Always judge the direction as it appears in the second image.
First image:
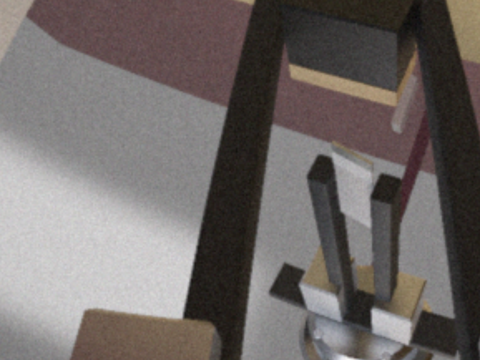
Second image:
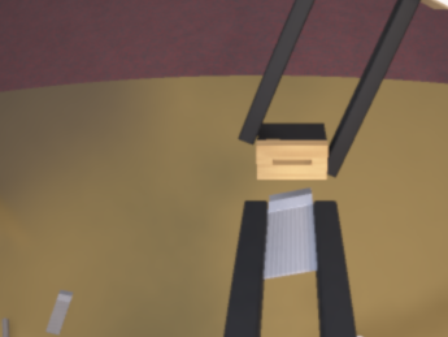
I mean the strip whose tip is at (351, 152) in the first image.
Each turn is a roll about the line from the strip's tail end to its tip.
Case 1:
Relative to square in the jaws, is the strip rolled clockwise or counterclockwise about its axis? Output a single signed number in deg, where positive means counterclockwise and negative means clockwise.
13.0
